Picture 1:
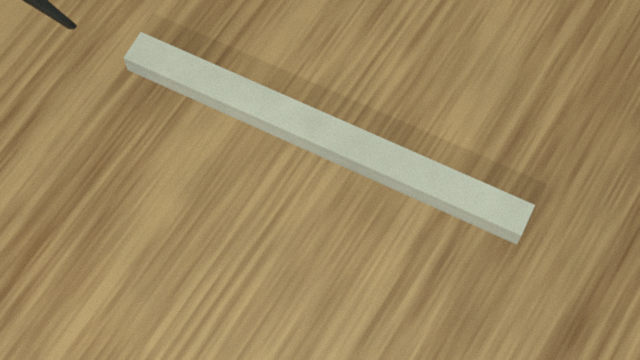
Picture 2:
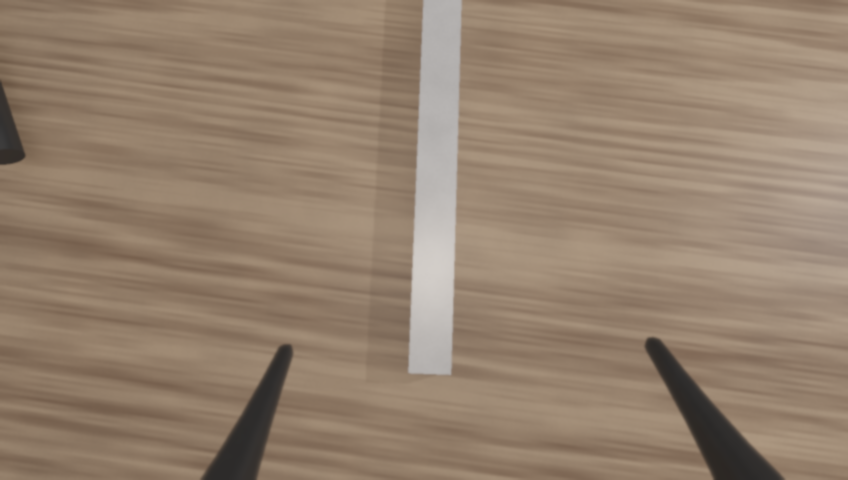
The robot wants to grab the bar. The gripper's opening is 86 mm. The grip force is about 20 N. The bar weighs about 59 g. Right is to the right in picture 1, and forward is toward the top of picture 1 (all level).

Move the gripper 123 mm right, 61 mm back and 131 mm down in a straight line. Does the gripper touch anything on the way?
Yes
